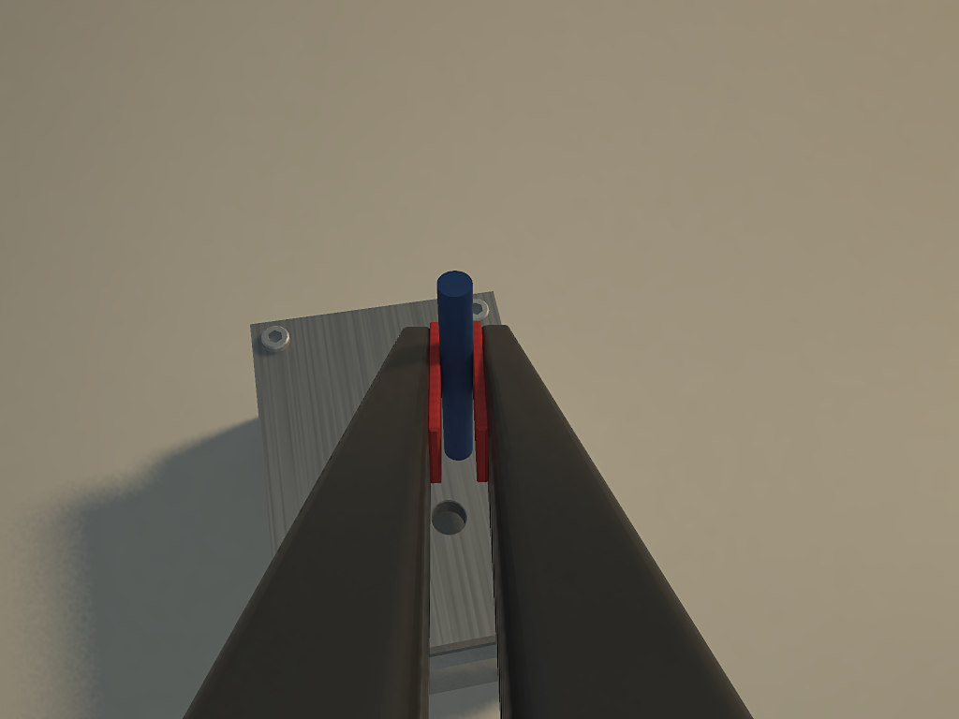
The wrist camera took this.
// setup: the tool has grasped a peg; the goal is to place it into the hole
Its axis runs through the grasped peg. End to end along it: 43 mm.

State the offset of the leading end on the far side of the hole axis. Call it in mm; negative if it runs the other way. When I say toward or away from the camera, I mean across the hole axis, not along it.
2.4
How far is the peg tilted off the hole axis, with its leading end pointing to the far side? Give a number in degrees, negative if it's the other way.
-8
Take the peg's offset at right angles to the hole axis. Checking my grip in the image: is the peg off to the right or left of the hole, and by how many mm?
Right, 0.8 mm
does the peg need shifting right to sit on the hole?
no
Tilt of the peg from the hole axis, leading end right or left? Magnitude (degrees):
right, 3°
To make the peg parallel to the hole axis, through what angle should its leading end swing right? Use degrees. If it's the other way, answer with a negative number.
-3
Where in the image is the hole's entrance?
(448, 517)
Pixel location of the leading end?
(458, 448)
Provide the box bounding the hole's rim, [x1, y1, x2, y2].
[431, 501, 466, 534]
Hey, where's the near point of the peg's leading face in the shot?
(457, 460)
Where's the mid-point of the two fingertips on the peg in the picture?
(456, 347)
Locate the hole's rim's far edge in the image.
(450, 501)
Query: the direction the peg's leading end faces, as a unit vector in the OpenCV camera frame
[0.00, 0.63, 0.78]
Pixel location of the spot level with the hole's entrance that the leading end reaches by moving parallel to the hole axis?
(453, 507)
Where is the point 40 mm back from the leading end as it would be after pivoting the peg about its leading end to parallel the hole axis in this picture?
(468, 330)
